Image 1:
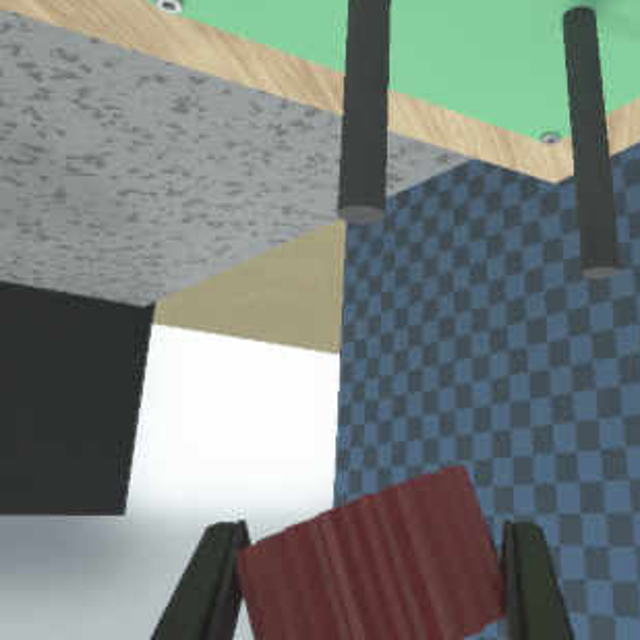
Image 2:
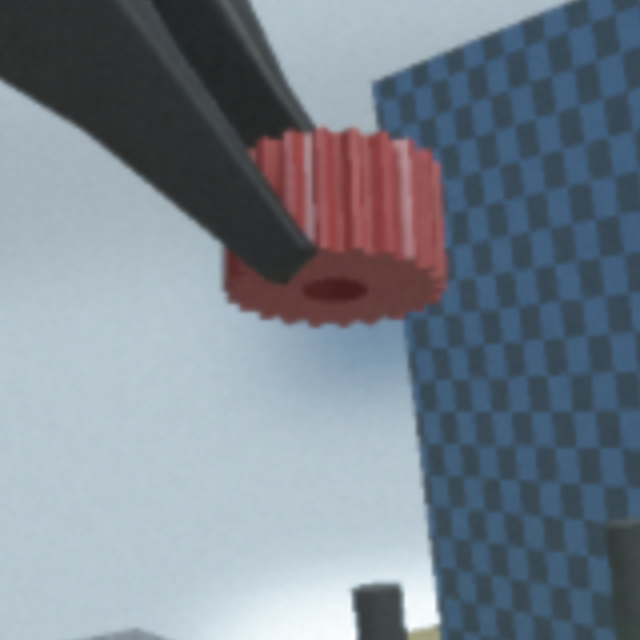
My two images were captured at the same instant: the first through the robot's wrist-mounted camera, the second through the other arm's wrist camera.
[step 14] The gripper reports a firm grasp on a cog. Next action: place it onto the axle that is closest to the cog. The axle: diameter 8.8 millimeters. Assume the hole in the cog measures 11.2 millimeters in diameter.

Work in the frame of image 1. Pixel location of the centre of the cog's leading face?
(353, 509)
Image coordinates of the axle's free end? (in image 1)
(361, 215)
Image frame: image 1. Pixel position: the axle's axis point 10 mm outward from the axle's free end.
(359, 267)
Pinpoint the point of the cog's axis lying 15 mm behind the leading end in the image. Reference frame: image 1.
(384, 611)
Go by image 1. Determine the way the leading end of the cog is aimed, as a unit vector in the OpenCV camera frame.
[-0.35, -0.86, 0.38]
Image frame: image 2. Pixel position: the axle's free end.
(376, 586)
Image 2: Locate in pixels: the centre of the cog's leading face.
(335, 290)
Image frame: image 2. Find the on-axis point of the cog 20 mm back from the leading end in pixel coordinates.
(331, 181)
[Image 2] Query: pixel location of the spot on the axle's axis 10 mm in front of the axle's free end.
(369, 528)
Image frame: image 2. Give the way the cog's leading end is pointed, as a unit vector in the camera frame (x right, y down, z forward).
[0.00, 0.97, -0.24]
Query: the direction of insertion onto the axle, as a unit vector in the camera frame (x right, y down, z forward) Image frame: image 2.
[0.13, 0.99, 0.09]
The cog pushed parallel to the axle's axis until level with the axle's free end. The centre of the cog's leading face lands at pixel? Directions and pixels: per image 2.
(371, 586)
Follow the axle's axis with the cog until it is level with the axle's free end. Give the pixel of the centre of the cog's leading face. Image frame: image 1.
(364, 212)
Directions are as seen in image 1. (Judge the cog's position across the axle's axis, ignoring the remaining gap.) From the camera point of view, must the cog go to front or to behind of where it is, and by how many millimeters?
To behind, 1 mm
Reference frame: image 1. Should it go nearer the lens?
No
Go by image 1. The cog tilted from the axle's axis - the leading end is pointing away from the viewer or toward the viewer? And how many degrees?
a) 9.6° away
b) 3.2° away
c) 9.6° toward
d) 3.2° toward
b
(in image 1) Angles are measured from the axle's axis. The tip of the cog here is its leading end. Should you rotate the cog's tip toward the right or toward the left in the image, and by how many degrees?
Toward the right, 20.1°
